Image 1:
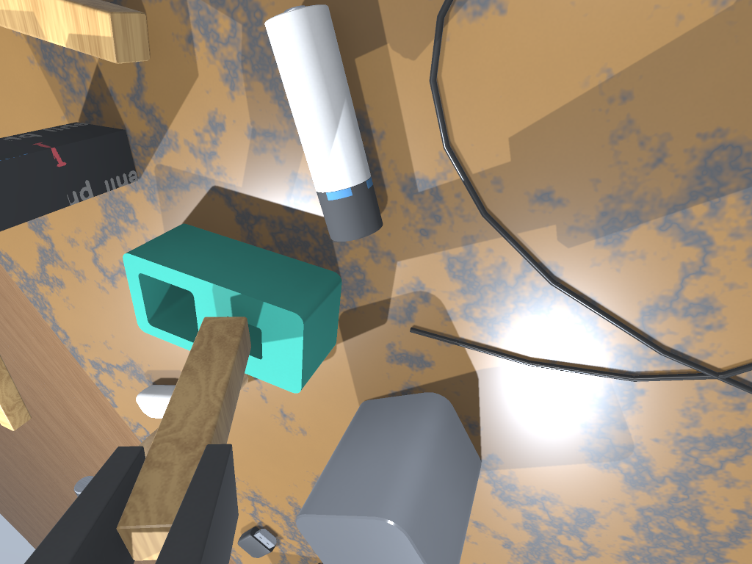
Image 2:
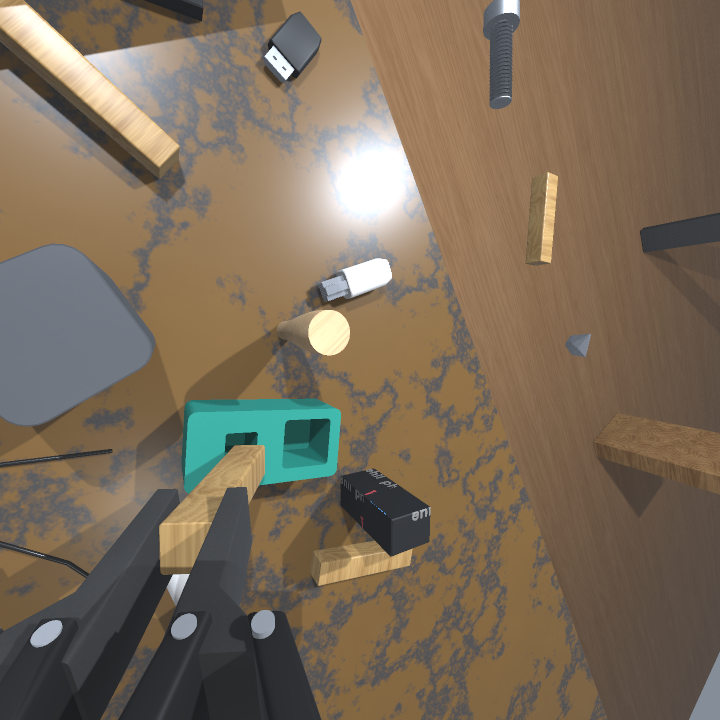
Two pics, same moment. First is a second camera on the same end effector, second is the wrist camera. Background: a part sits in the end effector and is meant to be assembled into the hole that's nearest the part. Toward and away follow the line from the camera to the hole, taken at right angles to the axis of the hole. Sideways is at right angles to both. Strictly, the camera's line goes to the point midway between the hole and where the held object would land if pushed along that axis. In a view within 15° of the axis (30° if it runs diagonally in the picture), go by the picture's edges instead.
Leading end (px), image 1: (228, 332)
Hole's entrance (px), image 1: (244, 338)
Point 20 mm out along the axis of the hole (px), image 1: (208, 372)
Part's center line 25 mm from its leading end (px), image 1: (211, 384)
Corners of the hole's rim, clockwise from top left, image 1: (225, 315), (261, 329), (262, 360), (228, 346)
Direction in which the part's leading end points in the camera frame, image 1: [-0.06, -0.56, 0.83]
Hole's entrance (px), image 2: (241, 448)
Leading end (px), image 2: (249, 460)
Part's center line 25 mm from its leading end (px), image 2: (234, 480)
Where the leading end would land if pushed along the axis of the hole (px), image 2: (247, 456)
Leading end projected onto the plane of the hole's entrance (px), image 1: (236, 325)
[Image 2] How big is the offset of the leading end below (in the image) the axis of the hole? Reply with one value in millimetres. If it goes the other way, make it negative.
5
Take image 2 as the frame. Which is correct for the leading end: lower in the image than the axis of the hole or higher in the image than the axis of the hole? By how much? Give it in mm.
Lower, 5 mm
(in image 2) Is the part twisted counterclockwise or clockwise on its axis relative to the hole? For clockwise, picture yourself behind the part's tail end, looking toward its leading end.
Counterclockwise
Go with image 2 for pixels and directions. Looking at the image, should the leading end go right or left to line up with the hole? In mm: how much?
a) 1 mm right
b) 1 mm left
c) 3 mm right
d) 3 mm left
d
